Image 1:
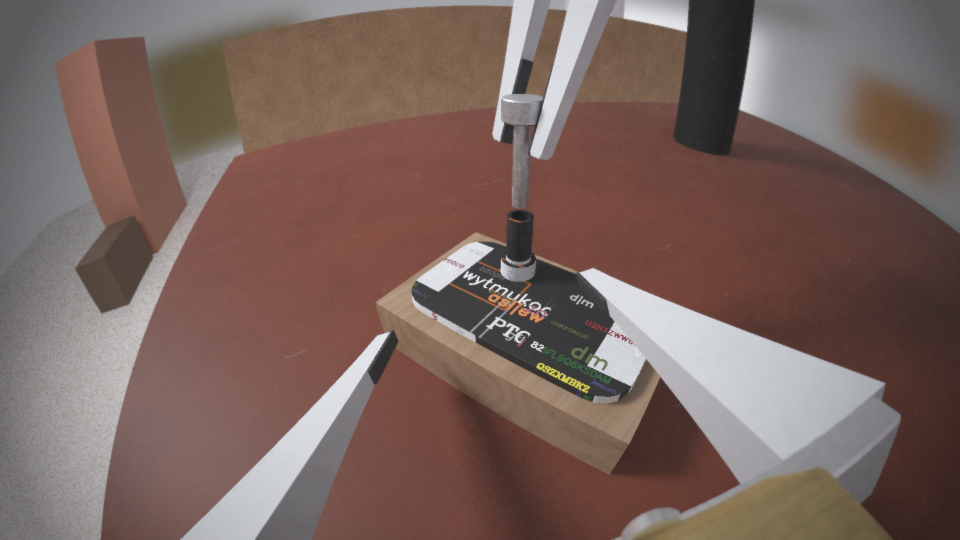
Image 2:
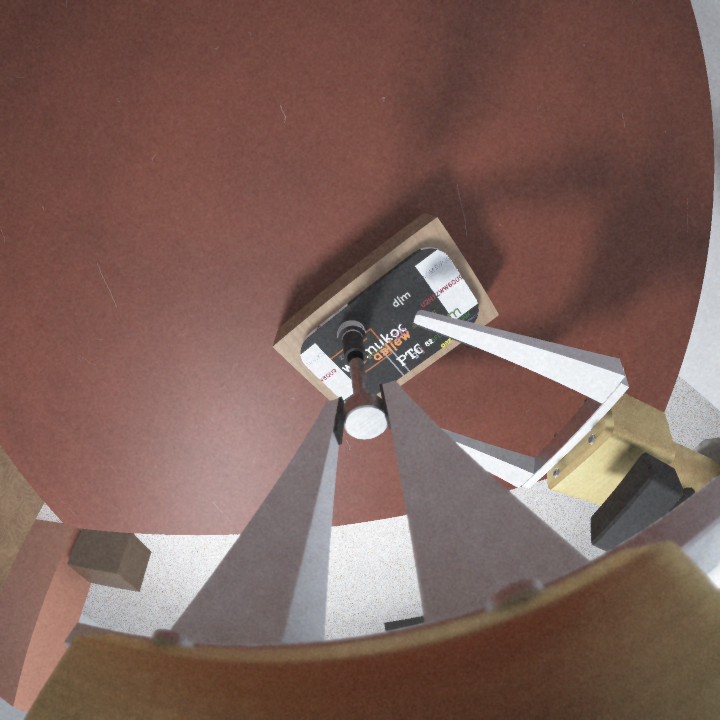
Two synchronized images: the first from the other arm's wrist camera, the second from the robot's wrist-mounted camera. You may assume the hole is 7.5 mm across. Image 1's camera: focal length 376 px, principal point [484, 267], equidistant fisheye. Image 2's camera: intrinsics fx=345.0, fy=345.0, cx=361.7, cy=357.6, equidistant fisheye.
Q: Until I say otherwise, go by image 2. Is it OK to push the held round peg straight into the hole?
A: Yes. It's lined up and straight, so guide it straight in.
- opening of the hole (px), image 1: [520, 215]
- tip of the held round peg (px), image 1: [520, 204]
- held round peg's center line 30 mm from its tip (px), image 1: [522, 124]
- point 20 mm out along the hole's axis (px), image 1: [522, 165]
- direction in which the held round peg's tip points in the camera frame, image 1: [0.01, 0.80, 0.59]
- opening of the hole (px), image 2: [355, 358]
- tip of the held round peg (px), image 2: [356, 363]
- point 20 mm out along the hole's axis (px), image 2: [359, 383]
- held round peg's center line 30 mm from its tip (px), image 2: [363, 406]
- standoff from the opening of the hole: 4.7 mm
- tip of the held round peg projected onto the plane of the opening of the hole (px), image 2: [355, 358]
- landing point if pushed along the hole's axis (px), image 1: [519, 215]
